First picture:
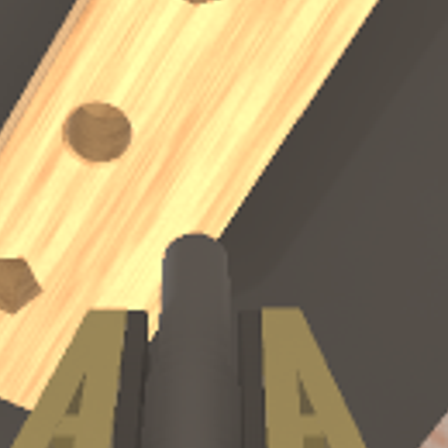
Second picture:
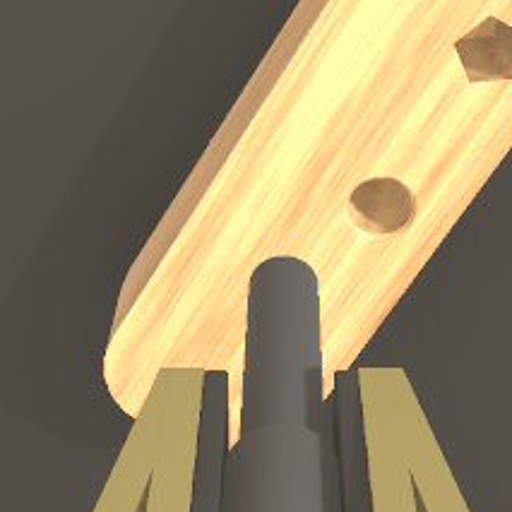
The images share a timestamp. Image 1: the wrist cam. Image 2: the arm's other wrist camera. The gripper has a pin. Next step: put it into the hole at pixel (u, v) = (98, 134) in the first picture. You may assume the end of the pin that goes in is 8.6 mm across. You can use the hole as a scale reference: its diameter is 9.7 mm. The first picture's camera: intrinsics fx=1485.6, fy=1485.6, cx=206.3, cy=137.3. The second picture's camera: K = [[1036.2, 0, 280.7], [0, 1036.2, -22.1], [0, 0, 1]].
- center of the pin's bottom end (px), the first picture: (195, 261)
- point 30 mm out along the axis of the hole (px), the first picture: (81, 231)
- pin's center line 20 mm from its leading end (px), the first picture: (193, 344)
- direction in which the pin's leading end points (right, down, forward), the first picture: [0.00, -0.42, 0.91]
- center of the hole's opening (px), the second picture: (380, 208)
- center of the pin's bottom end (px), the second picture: (283, 285)
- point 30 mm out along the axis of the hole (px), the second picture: (402, 338)
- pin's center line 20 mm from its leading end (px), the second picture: (282, 400)
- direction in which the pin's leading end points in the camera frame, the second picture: [0.01, -0.31, 0.95]
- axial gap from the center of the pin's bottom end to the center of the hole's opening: 27.6 mm
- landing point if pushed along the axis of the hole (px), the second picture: (283, 174)
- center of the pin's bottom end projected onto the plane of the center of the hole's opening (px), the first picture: (198, 169)
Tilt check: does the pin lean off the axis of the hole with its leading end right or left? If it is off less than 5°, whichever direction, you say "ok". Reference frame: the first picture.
ok
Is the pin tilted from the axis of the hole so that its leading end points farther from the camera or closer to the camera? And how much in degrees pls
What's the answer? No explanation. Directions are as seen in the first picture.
0°
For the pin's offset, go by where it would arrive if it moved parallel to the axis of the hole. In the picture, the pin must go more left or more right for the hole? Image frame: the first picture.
More left
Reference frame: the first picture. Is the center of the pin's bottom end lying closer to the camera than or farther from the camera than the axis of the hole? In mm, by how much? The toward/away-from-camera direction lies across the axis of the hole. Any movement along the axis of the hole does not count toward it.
4.0 mm farther
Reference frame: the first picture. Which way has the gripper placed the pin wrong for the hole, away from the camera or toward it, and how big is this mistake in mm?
Away from the camera, 4.0 mm.
